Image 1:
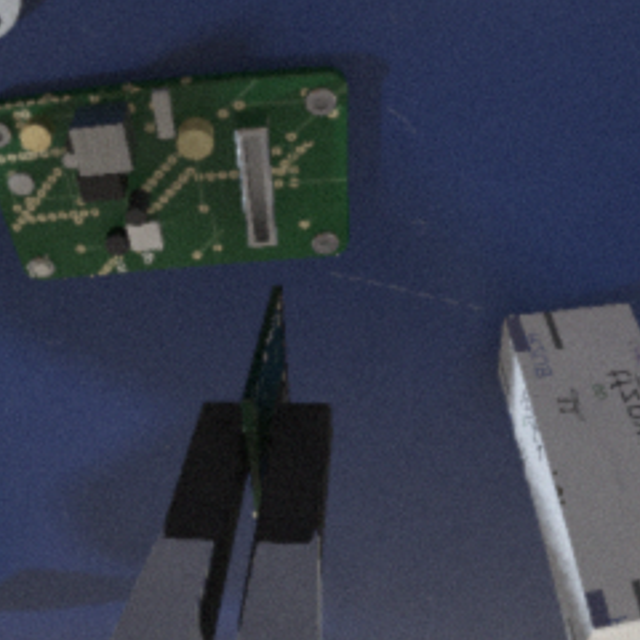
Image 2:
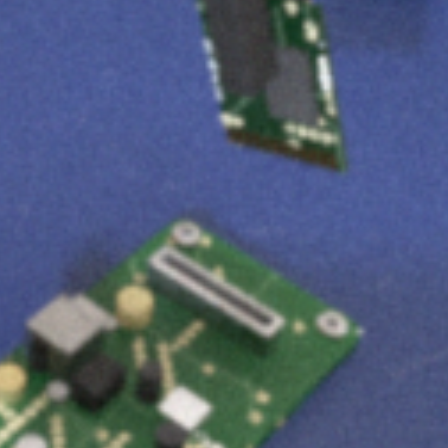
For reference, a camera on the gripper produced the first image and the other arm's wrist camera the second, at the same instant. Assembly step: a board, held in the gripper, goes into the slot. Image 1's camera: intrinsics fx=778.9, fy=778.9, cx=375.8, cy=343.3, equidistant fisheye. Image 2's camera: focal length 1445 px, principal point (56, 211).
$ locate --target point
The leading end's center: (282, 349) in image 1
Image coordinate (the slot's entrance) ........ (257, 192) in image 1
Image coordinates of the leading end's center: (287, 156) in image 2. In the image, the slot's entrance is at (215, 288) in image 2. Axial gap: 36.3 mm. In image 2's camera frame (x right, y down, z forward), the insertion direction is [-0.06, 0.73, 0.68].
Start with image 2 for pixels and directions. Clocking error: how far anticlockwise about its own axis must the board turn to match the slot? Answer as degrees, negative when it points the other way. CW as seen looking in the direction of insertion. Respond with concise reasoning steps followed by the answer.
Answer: Across its leading end, its midline runs from (230, 140) to (347, 172)
Matched to the slot, that would run from (230, 140) to (347, 172)
So it's rolled about 0°
Answer: 0

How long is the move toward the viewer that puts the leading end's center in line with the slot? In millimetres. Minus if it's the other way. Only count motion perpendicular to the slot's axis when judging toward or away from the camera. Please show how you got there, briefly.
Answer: Image 2: leading end at (287, 156), slot at (215, 288)
Image 1: leading end at (282, 349), slot at (257, 192)
Let g be the gap along the axis, d the offset away from image 2's camera, and s the offset to the right in image 2
s ≈ 7.8 mm
In image 2 it looks 25.5 mm out along the axis: 0.71 g + 0.71 d - 0.01 s = 25.5
In image 1 it looks 27.1 mm out along the axis: 0.6 g - 0.42 d + 0.68 s = 27.1
Solving: g = 36.2 mm, d = -0.2 mm
Answer: -0.2

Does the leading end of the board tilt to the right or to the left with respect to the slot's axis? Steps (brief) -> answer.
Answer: Leading end at (287, 156)
10 mm back along its center line: (278, 110)
If it were straight, that would be at (296, 112)
The difference has a component of 18.8 px to the left
At about 5.81 px/mm, that's 18.8 / 5.81 = 3.2 mm
Its back end leans asin(3.2 / 10) = 19° that way, so its leading end points to the right
Answer: Right

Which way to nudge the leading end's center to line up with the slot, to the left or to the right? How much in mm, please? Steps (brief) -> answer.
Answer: Leading end at (287, 156), slot at (215, 288)
Gap along the axis ≈ 36.3 mm
Pushed straight in, it lands at (255, 297)
Its miss has a component of 40.3 px to the right
Scale that way ≈ 5.16 px/mm
Offset = 40.3 / 5.16 = 7.8 mm
Answer: 7.8 mm left
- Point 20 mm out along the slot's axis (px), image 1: (257, 258)
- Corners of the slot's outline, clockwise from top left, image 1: (243, 137), (260, 135), (269, 241), (254, 242)
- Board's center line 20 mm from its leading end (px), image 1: (267, 418)
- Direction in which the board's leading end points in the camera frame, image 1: [0.01, -0.51, 0.86]
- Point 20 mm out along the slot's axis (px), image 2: (230, 213)
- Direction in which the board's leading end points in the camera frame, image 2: [0.25, 0.77, 0.58]
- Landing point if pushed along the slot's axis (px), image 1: (276, 217)

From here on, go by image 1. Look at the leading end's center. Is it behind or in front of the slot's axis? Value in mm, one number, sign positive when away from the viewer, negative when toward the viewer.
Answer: 6.8

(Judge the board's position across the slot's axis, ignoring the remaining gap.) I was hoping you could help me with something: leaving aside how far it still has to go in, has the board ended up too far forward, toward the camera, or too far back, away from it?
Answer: back
